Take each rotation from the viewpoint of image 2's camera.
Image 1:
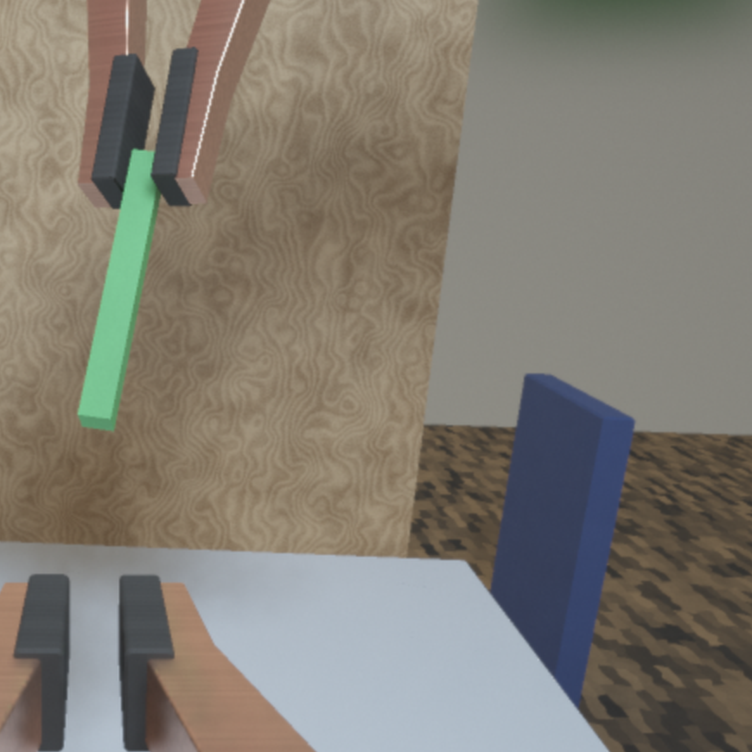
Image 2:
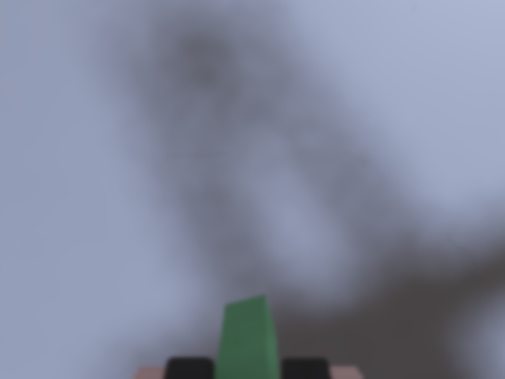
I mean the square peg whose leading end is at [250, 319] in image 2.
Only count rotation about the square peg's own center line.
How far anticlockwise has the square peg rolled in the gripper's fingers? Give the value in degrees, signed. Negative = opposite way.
15
